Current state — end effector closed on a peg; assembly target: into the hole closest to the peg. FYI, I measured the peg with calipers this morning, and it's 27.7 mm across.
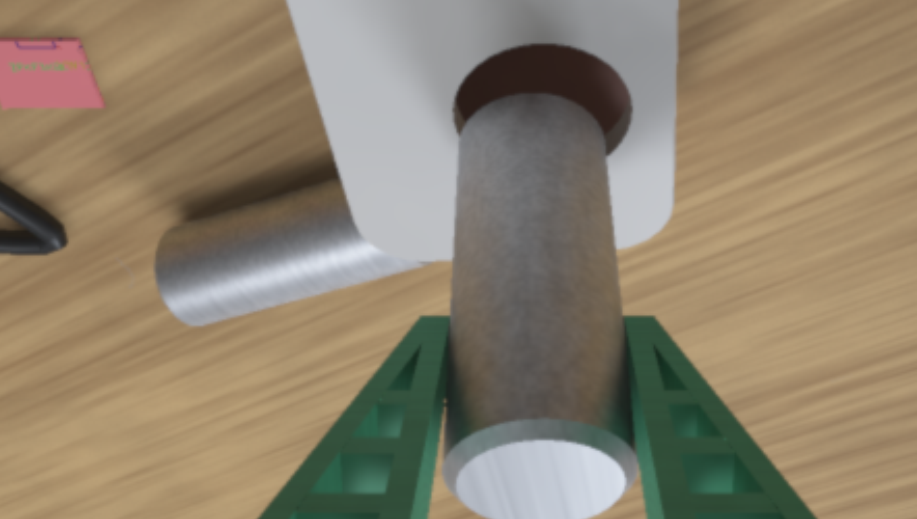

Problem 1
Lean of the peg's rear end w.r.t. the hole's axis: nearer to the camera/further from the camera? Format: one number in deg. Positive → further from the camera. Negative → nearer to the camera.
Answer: -1

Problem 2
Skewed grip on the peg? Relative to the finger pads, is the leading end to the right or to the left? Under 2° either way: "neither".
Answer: neither

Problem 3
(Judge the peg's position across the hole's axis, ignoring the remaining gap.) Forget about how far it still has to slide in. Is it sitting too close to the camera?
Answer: No

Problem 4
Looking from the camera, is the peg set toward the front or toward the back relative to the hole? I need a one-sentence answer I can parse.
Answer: It is set toward the back.

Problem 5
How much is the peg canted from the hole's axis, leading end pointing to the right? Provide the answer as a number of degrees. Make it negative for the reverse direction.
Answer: -1
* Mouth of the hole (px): (542, 114)
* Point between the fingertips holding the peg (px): (537, 335)
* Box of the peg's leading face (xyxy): [469, 94, 593, 186]
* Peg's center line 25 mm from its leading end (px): (534, 240)

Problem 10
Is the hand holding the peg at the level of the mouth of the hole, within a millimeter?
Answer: Yes
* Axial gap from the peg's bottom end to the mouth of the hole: 0 mm
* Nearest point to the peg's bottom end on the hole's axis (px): (542, 116)
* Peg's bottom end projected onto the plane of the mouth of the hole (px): (531, 141)
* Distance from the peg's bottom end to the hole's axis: 7 mm
